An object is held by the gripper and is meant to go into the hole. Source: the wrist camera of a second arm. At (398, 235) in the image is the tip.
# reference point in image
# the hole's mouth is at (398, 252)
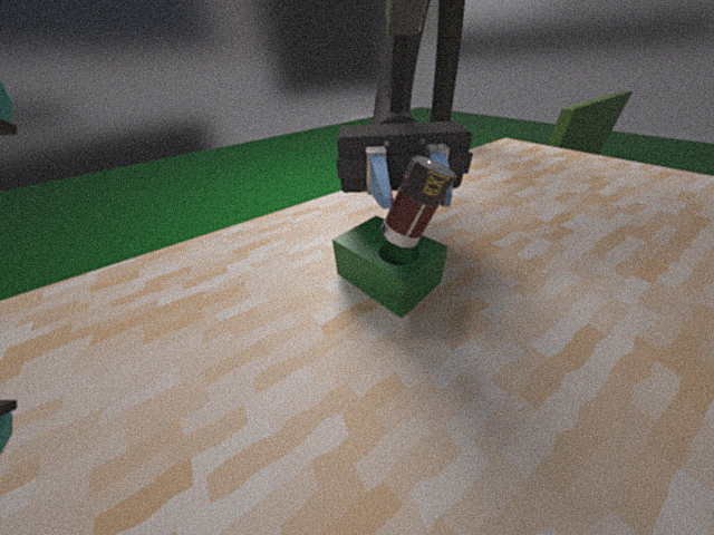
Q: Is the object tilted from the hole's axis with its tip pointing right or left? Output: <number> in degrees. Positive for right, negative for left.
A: -22
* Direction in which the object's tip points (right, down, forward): [-0.31, 0.72, 0.62]
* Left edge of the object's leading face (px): (380, 228)
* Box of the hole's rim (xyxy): [378, 241, 419, 265]
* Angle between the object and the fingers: 89°
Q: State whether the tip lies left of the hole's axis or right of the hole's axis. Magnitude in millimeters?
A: 1 mm left
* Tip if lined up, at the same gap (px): (399, 238)
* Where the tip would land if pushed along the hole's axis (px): (397, 249)
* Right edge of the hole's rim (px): (419, 253)
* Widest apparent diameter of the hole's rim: 40 px
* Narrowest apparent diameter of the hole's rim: 24 px
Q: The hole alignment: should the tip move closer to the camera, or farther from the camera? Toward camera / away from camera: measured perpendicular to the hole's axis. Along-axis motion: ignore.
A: Closer
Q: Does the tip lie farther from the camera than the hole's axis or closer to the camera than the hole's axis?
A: Farther
